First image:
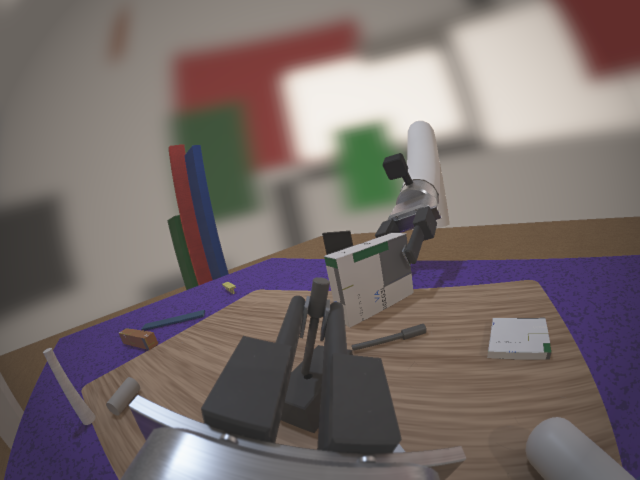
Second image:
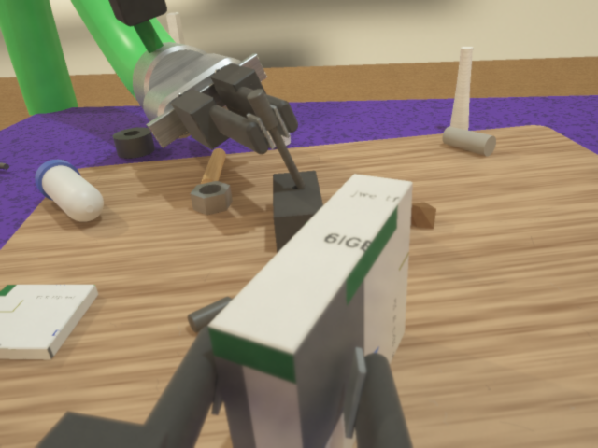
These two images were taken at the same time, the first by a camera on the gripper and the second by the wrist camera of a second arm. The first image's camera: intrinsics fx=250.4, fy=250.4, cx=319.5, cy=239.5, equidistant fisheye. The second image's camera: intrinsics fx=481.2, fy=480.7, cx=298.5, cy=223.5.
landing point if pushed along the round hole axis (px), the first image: (305, 373)

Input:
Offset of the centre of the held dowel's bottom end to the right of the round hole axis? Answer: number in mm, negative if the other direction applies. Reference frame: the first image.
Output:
-1.1
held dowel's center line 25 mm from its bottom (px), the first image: (310, 343)
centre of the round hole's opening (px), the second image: (295, 187)
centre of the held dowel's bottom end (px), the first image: (305, 372)

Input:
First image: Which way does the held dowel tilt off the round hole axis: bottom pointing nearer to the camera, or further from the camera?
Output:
further

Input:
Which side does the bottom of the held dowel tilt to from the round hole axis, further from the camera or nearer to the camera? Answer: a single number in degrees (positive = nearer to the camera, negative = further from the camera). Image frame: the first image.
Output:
-8
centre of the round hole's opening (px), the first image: (308, 376)
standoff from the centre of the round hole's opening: 1.2 mm

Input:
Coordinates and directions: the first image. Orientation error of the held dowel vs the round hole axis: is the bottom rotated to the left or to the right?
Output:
left

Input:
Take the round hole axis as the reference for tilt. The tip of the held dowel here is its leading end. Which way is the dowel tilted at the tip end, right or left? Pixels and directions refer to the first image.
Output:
Left
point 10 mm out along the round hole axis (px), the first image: (304, 365)
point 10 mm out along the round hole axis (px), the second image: (294, 173)
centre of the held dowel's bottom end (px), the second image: (301, 186)

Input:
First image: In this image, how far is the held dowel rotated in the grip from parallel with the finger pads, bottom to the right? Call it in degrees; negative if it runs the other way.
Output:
0
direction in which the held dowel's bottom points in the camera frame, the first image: [-0.16, 0.97, 0.20]
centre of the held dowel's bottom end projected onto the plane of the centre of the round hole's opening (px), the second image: (301, 188)
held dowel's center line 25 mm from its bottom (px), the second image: (286, 155)
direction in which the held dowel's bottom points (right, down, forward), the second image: [0.38, 0.71, 0.59]

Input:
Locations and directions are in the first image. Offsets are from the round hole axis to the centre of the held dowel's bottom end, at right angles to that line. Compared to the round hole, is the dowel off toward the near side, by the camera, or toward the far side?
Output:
Toward the far side, 4.0 mm.
